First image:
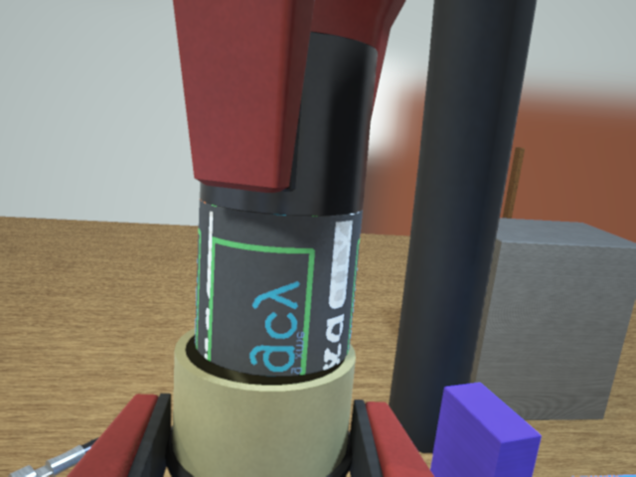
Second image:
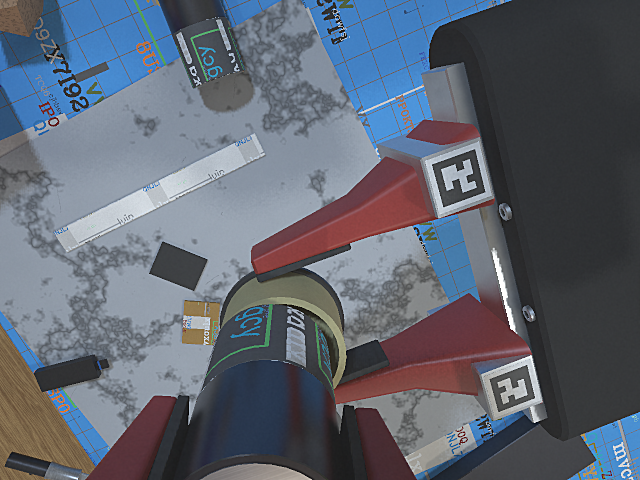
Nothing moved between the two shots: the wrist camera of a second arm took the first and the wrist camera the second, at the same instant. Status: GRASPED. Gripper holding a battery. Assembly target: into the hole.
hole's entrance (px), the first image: [266, 347]
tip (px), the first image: [273, 342]
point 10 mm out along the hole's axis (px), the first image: [269, 302]
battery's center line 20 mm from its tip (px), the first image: [278, 252]
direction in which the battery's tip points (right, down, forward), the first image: [-0.08, 0.98, 0.20]
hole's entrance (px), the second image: [280, 357]
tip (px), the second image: [271, 356]
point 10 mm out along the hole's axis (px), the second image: [280, 376]
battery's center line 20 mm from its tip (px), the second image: [267, 397]
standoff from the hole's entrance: 0.1 mm
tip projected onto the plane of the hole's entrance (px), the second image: [271, 356]
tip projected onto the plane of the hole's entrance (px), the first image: [273, 342]

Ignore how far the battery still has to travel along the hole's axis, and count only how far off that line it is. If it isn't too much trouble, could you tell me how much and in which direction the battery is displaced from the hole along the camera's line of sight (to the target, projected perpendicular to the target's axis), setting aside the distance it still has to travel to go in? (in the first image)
2.5 mm away from the camera

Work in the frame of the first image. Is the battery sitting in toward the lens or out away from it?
out

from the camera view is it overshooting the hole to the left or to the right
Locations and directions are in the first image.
to the right

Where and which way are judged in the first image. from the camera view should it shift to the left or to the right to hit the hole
to the left
